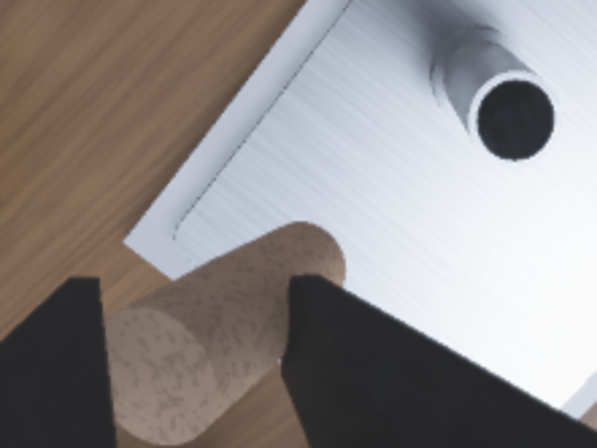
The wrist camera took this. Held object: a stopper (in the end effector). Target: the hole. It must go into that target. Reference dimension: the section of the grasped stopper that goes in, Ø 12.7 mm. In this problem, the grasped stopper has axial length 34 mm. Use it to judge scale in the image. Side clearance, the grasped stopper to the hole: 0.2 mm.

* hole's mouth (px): [515, 120]
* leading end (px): [304, 265]
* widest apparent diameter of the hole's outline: 83 px
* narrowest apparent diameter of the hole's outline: 78 px
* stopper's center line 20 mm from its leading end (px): [223, 325]
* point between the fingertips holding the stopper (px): [192, 324]
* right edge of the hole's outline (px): [554, 124]
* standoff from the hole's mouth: 43.6 mm
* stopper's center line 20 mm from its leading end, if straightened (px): [297, 337]
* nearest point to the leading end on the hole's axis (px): [582, 204]
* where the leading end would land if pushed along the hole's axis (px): [312, 167]

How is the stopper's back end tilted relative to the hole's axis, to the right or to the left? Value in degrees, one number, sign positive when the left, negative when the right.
+21.9

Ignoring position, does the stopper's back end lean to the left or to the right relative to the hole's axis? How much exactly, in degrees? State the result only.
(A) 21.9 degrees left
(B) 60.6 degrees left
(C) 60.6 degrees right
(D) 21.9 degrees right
A

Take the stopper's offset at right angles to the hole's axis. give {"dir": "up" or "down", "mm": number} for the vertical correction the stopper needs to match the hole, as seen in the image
{"dir": "up", "mm": 10.4}

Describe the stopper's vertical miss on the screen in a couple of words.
Too far down

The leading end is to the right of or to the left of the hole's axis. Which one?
left

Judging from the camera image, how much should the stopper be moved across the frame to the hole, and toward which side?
31.8 mm toward the right
